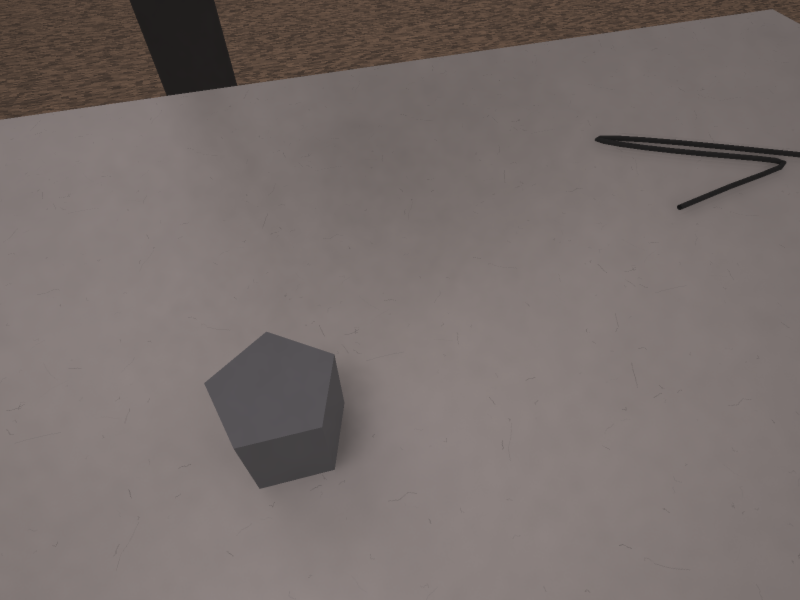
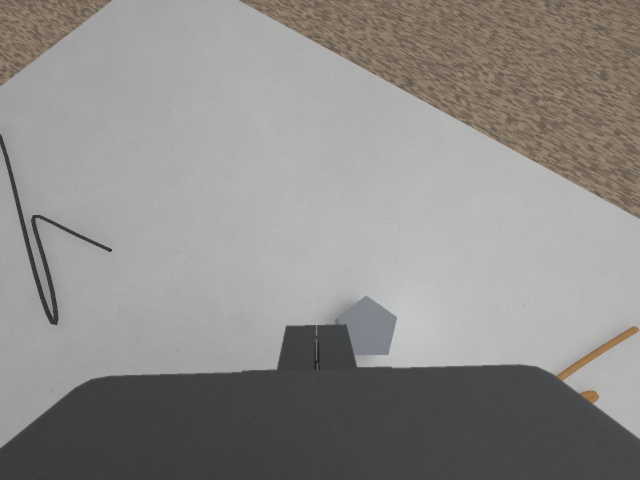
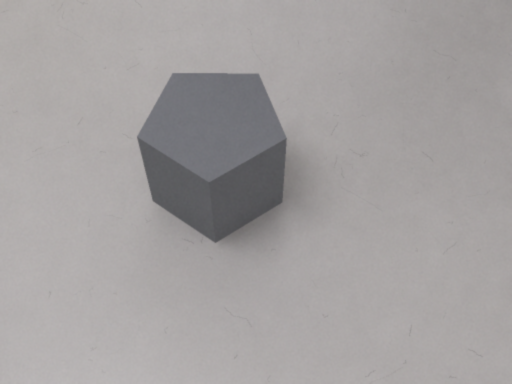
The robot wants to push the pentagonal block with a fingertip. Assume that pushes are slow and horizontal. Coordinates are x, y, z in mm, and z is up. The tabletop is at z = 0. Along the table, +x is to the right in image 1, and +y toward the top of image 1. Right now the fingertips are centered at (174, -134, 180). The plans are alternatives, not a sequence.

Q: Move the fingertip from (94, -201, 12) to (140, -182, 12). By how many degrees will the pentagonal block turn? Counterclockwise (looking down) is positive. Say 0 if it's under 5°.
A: 0

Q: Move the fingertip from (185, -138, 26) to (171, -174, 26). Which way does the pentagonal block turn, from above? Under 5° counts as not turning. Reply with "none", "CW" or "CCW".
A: CW

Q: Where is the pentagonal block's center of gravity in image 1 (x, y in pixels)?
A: (282, 411)

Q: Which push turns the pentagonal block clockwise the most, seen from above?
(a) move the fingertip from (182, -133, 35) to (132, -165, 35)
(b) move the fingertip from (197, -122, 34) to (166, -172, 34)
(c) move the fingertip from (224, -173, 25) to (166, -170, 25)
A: (b)
